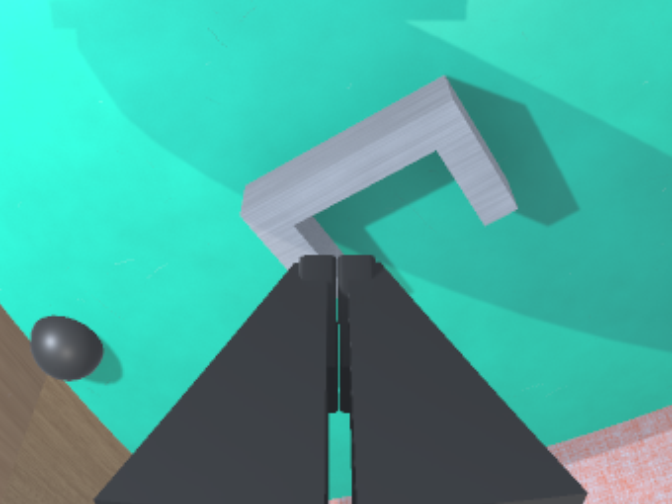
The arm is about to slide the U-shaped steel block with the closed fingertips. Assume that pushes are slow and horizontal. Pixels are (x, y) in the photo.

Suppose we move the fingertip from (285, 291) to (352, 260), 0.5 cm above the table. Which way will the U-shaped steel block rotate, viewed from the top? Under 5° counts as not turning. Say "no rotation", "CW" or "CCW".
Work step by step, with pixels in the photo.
In the photo, it goes mostly right.
The center of mass is at (369, 184). Projected to the push's height, it's at (368, 175).
The push's line passes below the center of mass.
Pushing right, below the center of mass, turns it counterclockwise.
Answer: CCW
